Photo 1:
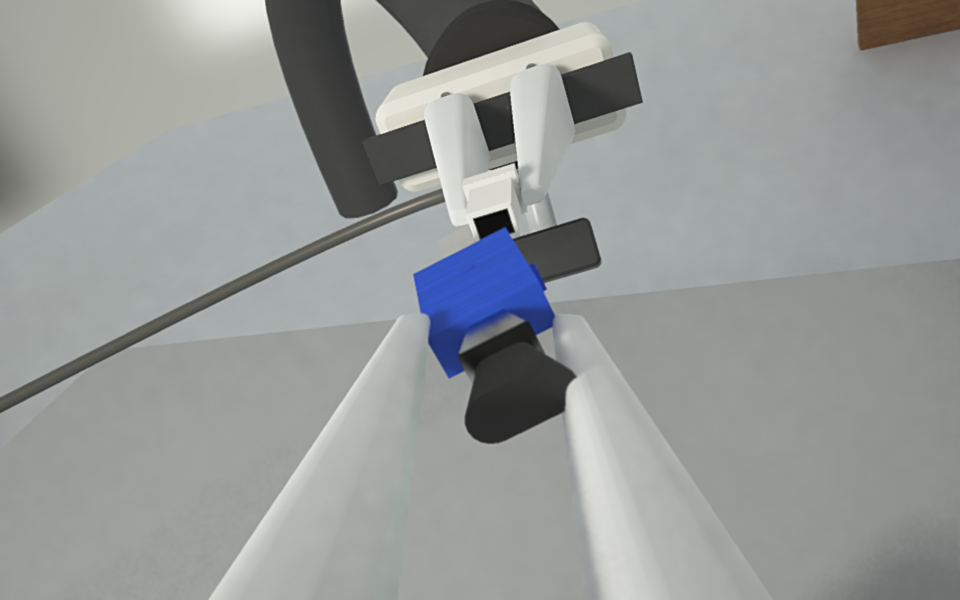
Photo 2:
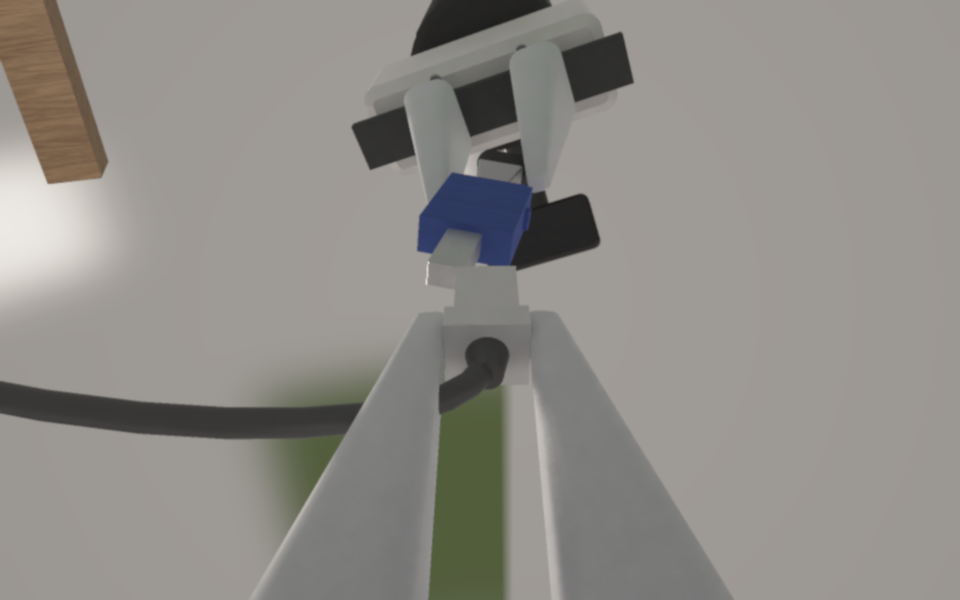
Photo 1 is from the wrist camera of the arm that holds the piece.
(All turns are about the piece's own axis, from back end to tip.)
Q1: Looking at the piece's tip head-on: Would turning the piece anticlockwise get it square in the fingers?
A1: yes
